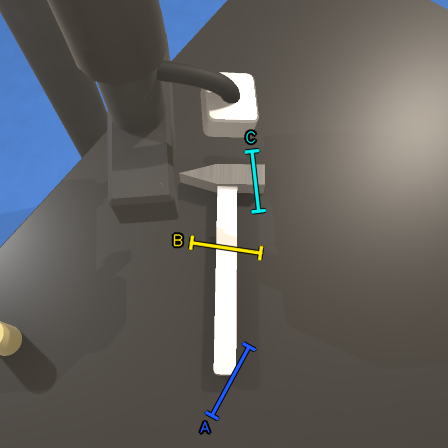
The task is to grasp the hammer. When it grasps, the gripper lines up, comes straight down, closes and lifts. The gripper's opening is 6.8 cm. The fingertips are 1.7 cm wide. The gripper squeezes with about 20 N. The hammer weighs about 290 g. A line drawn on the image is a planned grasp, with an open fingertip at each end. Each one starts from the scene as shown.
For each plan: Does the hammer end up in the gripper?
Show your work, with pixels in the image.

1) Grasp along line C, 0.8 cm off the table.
Open fingertips: (252, 151) and (258, 211)
Way in: clear.
The fingers overlap it by 1.4 cm from their tips.
Width at the pads: 2.3 cm
Once gripped, the pads press on it head-on.
Weight: about 290 g
Center of mass: (229, 189), 2.9 cm horizontally from the middle of where it's gripped
The pads can hold that.
Answer: Yes.

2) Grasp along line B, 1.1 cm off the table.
Open fingertips: (191, 242) and (260, 253)
Way in: clear.
The fingers overlap it by 0.6 cm from their tips.
Width at the pads: 2.1 cm
Once gripped, the pads press on it head-on.
Weight: about 290 g
Center of mass: (229, 189), 6.2 cm horizontally from the middle of where it's gripped
The pads can hold that.
Answer: Yes.
